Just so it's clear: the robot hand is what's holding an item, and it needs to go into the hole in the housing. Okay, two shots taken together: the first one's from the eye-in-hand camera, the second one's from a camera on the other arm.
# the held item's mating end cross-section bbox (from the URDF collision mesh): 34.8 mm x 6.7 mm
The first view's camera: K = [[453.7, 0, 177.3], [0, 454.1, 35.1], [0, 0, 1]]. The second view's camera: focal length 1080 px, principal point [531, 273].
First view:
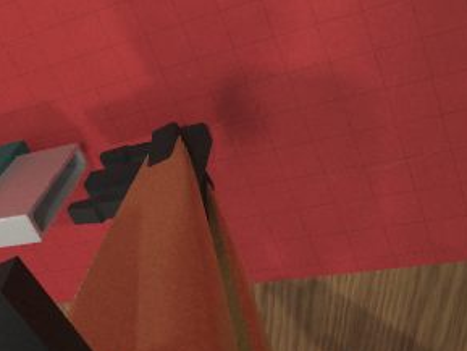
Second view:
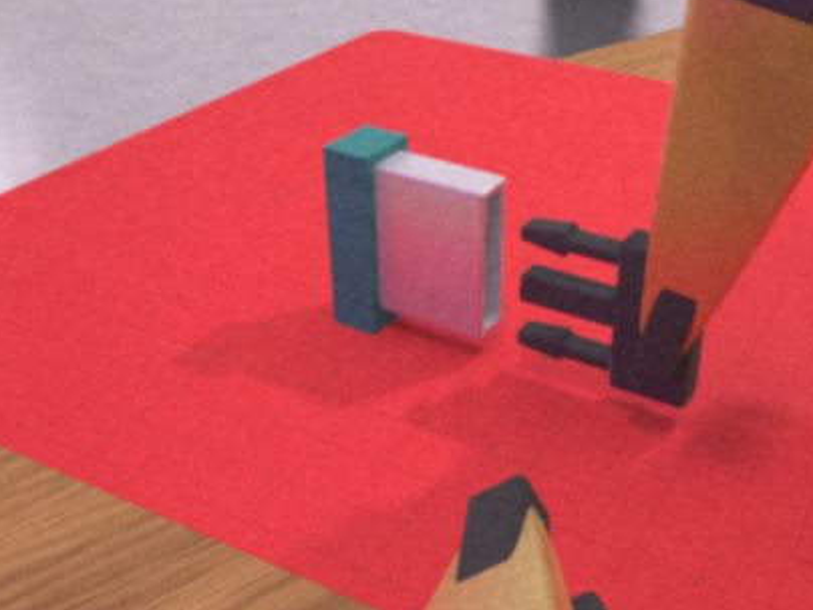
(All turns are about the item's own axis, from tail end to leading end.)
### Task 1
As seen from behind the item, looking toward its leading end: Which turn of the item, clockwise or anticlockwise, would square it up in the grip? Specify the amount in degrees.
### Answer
0.8 degrees anticlockwise
